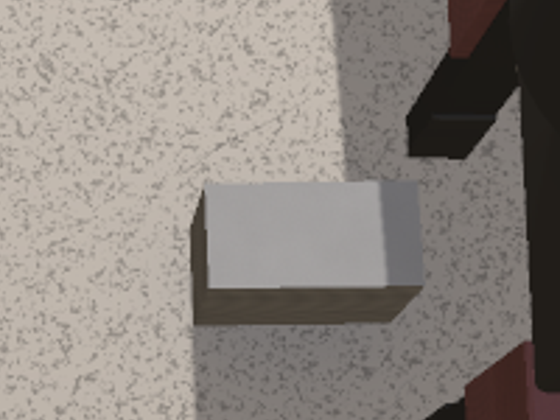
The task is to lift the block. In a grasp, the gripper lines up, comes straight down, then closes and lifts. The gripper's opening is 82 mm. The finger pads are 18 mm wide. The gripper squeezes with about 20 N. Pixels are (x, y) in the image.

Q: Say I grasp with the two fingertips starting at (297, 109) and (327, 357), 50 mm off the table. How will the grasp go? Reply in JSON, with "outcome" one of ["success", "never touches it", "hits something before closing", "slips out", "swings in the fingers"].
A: {"outcome": "never touches it"}
